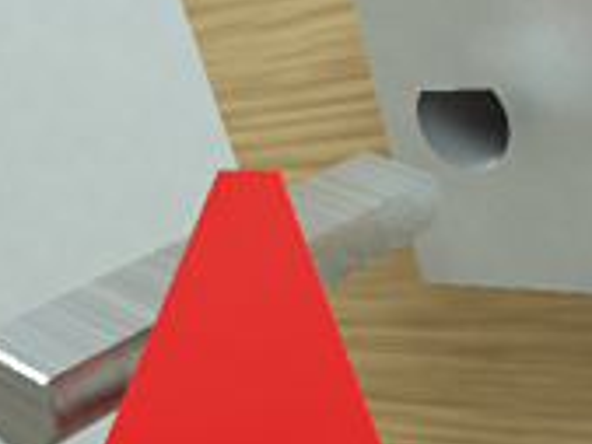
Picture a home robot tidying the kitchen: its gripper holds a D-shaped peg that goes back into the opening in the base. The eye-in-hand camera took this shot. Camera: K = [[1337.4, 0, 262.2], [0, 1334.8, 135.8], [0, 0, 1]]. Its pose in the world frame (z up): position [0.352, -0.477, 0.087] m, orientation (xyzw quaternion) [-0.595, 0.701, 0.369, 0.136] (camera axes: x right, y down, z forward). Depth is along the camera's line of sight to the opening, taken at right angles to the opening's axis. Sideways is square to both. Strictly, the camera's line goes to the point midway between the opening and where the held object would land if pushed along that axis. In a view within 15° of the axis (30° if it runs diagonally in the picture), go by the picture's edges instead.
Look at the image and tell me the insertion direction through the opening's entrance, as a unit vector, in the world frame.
[0.00, 0.00, -1.00]
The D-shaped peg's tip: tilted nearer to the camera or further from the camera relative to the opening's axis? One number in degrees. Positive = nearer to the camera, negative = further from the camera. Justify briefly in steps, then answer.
If it were straight, the D-shaped peg would be seen about 43° from end-on
It's seen about 40° from end-on
Its back end leans 43 - 40 = 3° nearer to the camera, so its tip points further from the camera
Answer: -3
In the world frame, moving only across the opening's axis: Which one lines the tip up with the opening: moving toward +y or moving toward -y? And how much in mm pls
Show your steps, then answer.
Move toward the bottom of the picture ≈ -3.0 mm, along [-0.89, -0.45, 0.00]
Move further from the camera ≈ -2.3 mm, along [-0.45, 0.89, 0.00]
y: -3.0 × -0.45 + -2.3 × 0.89 = -0.7 mm
Answer: -y, 0.7 mm
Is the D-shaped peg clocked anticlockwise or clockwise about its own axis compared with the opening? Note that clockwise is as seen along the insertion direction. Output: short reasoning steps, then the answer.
Across its tip, its midline runs from (395, 221) to (400, 154)
Matched to the opening, that would run from (404, 223) to (391, 153)
So it's rolled about 18° clockwise
Answer: Clockwise
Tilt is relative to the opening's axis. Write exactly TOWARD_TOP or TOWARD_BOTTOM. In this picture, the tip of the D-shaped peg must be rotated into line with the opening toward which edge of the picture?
TOWARD_TOP
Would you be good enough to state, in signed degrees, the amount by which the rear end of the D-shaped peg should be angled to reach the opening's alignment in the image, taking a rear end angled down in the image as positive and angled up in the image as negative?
+4°
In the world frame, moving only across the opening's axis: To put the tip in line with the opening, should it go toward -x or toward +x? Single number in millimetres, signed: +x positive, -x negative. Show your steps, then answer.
Move toward the bottom of the picture ≈ -3.0 mm, along [-0.89, -0.45, 0.00]
Move further from the camera ≈ -2.3 mm, along [-0.45, 0.89, 0.00]
x: -3.0 × -0.89 + -2.3 × -0.45 = 3.7 mm
Answer: 3.7
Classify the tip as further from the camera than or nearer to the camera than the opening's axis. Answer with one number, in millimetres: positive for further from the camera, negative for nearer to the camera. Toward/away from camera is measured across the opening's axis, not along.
2.3
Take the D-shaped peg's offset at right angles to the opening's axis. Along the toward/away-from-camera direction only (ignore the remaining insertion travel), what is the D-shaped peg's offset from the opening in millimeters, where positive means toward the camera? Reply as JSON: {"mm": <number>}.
{"mm": -2.3}
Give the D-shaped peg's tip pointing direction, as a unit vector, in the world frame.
[-0.09, 0.01, -1.00]
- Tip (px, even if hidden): (398, 188)
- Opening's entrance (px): (462, 121)
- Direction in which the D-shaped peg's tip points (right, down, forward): [0.64, -0.27, 0.72]
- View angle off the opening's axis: 39 deg
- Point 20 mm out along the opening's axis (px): (389, 169)
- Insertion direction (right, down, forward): [0.63, -0.36, 0.69]
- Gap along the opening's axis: 18.2 mm
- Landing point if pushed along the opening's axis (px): (463, 143)
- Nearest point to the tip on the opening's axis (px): (396, 164)
